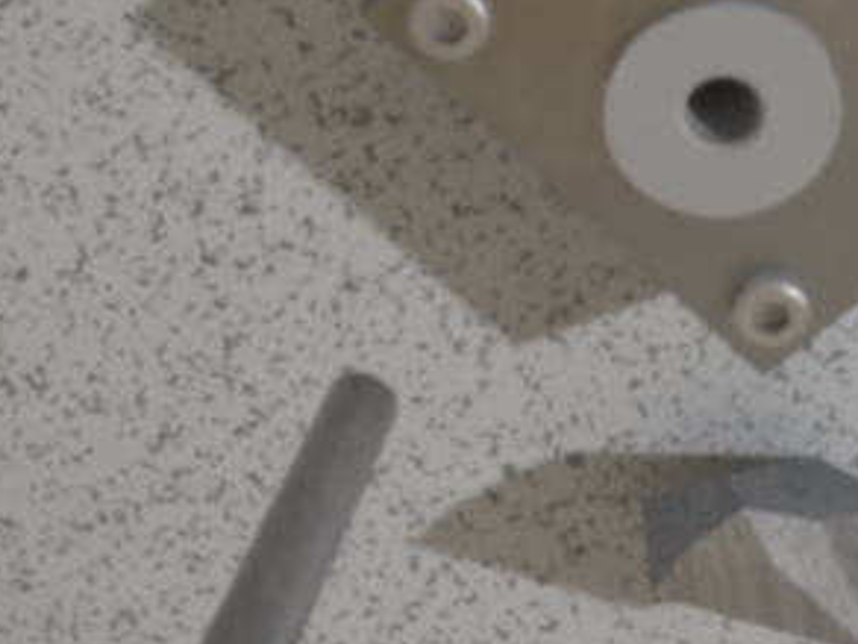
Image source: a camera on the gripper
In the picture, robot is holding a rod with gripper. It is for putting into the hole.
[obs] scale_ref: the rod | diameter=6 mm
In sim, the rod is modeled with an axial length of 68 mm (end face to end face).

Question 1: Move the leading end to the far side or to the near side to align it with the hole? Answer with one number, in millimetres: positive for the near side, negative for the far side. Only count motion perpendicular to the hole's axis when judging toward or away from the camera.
21.2

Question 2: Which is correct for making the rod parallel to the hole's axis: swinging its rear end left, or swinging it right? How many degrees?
Right, 8°

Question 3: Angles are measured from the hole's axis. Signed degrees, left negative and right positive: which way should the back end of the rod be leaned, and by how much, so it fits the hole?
+8°
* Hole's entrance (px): (721, 114)
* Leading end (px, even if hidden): (364, 400)
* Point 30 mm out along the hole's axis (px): (746, 304)
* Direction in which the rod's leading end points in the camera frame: [0.22, -0.43, 0.88]

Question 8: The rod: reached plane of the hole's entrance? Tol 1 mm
No
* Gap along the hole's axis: 14.6 mm
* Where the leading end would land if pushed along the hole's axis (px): (384, 306)
